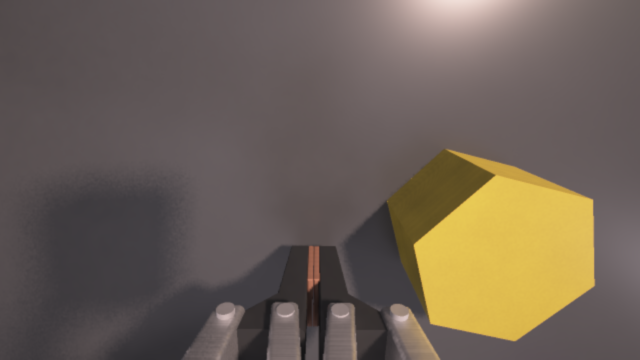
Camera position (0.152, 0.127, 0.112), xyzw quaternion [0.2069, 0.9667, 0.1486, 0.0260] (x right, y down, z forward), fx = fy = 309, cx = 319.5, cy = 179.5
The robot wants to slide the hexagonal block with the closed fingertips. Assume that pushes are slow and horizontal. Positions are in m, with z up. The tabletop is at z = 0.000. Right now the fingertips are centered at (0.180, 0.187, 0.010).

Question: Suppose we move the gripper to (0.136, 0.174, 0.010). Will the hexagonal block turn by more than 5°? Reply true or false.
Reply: true

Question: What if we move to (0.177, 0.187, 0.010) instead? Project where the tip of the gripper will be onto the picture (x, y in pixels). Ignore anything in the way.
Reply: (321, 263)

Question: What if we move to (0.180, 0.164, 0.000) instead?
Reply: (289, 206)
